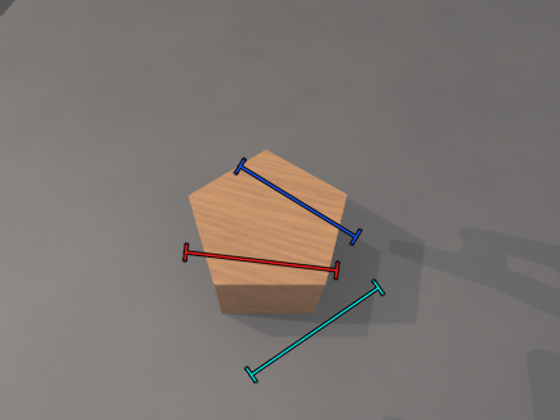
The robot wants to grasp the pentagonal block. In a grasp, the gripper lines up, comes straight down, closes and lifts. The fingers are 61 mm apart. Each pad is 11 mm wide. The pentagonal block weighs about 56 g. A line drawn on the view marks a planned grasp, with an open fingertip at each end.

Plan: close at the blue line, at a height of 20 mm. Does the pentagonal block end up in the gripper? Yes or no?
Yes
